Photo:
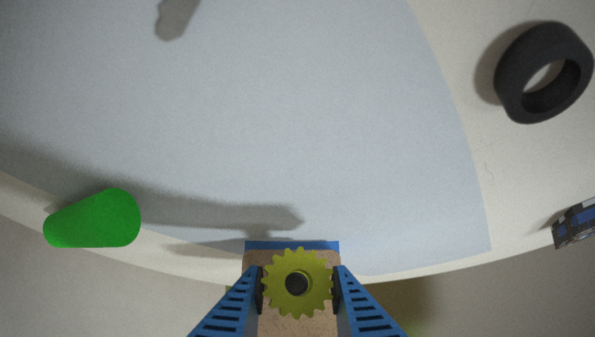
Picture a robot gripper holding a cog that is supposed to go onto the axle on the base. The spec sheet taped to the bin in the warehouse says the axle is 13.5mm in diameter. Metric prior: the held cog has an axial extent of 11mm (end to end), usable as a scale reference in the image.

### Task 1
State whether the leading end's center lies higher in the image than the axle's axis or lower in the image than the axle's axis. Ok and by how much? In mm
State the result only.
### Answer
lower, 0.1 mm
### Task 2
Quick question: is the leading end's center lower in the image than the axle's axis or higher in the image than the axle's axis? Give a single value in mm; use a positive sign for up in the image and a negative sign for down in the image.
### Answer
-0.1
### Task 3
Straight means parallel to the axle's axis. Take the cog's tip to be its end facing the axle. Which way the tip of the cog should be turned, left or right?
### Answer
It should be turned to the right.
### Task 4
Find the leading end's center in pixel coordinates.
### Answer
[296, 283]
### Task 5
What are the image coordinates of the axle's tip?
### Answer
[296, 283]
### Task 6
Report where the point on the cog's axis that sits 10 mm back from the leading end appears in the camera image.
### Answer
[298, 283]
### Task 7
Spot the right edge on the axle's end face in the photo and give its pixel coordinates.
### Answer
[304, 283]
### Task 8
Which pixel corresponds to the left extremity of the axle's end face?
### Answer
[287, 283]
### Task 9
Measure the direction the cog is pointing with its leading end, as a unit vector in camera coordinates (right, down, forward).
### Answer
[-0.13, 0.42, 0.90]
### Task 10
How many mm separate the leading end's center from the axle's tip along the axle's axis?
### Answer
Can't tell exactly from nearly end-on: roughly 0 to 8 mm. A side view would settle it.
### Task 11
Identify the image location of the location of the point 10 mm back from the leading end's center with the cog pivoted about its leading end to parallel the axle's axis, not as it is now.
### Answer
[296, 281]
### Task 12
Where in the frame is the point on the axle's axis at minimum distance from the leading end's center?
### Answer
[296, 283]
